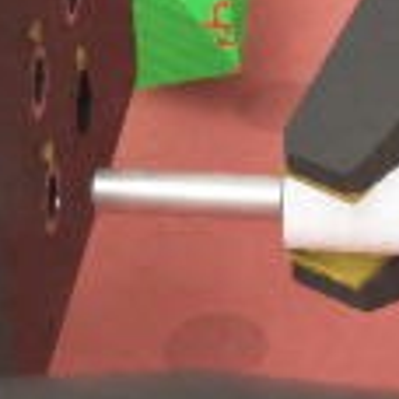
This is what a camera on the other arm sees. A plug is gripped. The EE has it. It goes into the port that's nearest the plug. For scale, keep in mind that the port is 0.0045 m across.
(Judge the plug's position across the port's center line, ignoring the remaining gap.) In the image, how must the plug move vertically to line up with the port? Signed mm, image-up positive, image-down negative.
-1 mm
